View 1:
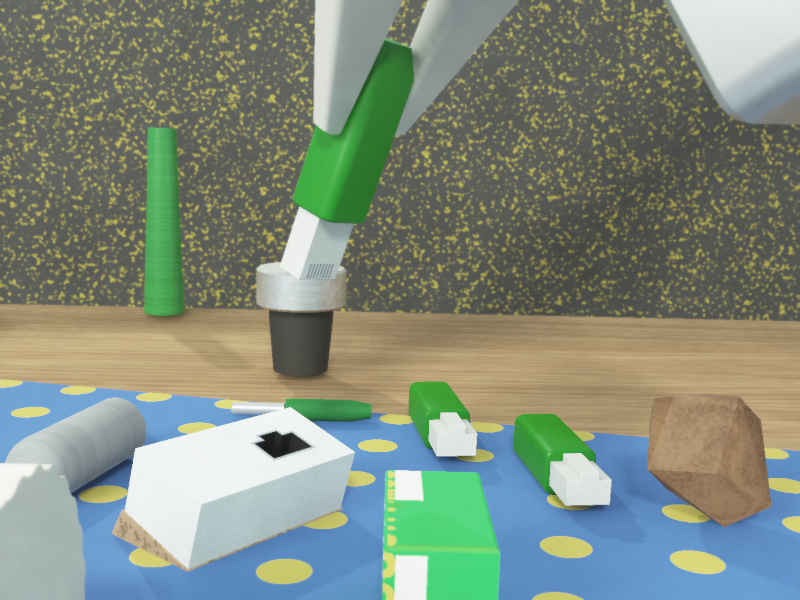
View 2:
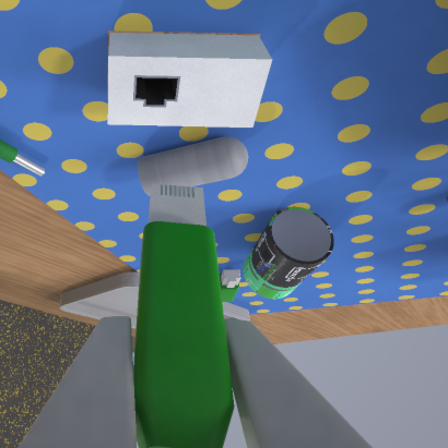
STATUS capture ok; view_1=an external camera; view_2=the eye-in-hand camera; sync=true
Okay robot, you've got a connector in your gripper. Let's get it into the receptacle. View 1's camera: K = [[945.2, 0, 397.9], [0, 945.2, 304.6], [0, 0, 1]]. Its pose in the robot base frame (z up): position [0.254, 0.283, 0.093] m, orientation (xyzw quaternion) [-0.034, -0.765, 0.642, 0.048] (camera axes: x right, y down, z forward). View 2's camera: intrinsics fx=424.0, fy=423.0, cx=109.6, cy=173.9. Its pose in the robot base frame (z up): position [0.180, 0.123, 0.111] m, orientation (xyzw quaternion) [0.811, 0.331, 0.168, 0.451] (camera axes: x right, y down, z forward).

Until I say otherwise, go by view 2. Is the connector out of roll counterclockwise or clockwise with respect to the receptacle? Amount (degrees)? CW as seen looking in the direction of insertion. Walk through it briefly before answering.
Across its tip, its midline runs from (150, 193) to (200, 197)
Matched to the receptacle, that would run from (150, 193) to (200, 197)
So it's rolled about 0°
Answer: 0°
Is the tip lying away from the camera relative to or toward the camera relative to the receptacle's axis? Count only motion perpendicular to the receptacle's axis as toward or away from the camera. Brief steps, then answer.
View 2: tip at (175, 195), receptacle at (156, 88)
View 1: tip at (307, 273), receptacle at (283, 445)
Let g be the gap along the axis, d the offset away from view 2's camera, and s the offset to the right in view 2
s ≈ 1.6 mm
In view 2 it looks 24.9 mm out along the axis: 0.51 g + 0.86 d - 0.01 s = 24.9
In view 1 it looks 38.4 mm out along the axis: 0.87 g + 0.25 d - 0.43 s = 38.4
Solving: g = 44.1 mm, d = 2.8 mm
Answer: Away
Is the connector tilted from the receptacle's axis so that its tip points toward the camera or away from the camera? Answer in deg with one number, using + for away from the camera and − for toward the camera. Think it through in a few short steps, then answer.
Tip at (175, 195)
50 mm back along its center line: (179, 427)
If it were straight, that would be at (207, 436)
The difference has a component of 8.4 px toward the camera
At about 2.42 px/mm, that's 8.4 / 2.42 = 3.5 mm
Its tail end leans asin(3.5 / 50) = 4° that way, so its tip points away from the camera
Answer: 4
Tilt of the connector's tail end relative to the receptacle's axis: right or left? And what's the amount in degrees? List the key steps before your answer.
Tip at (175, 195)
50 mm back along its center line: (179, 427)
If it were straight, that would be at (207, 436)
The difference has a component of 25.9 px left
At about 7.07 px/mm, that's 25.9 / 7.07 = 3.7 mm
Its tail end leans asin(3.7 / 50) = 4° that way, so its tip points right
Answer: Left, 4°
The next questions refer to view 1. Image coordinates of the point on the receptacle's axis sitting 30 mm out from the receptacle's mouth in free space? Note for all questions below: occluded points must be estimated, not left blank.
(309, 333)
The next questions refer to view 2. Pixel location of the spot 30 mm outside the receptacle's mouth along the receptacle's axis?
(163, 149)
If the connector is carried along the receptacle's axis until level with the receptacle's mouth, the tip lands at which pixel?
(162, 96)
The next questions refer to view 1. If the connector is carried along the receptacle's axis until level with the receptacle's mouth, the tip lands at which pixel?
(269, 441)
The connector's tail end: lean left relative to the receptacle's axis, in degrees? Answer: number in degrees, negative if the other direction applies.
-6
